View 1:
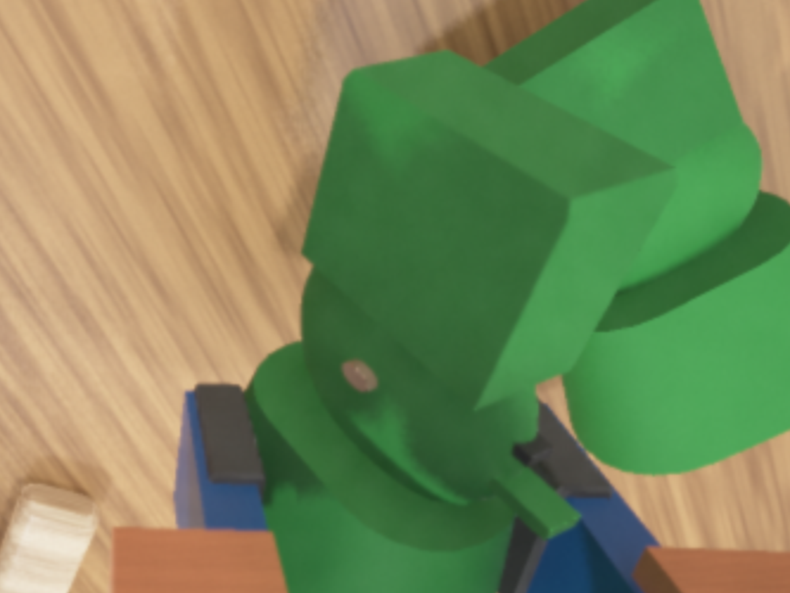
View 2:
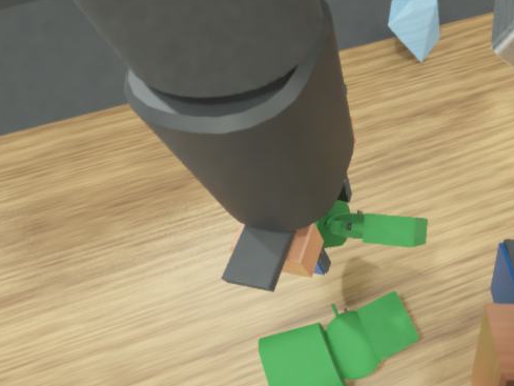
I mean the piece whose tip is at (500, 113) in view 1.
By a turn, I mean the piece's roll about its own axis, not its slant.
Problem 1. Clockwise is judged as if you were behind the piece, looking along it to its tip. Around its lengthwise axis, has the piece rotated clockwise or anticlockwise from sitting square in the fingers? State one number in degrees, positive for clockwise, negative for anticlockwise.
27.2
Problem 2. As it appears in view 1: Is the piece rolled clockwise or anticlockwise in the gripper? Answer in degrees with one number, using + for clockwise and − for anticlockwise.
-27.2
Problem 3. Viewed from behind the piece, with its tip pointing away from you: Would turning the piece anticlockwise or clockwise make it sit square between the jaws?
Anticlockwise
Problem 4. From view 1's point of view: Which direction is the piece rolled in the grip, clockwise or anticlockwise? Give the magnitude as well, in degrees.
27.2° anticlockwise
